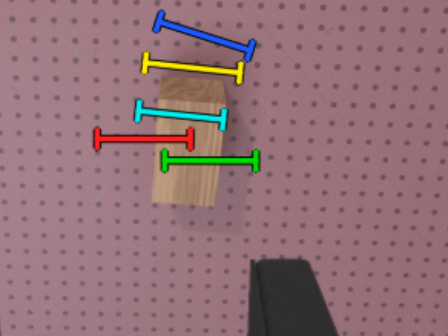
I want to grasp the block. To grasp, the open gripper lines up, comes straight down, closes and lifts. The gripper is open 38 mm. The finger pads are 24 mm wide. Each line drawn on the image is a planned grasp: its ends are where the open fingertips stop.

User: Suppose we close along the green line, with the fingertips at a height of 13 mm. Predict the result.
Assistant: A finger hits the block on the way in.
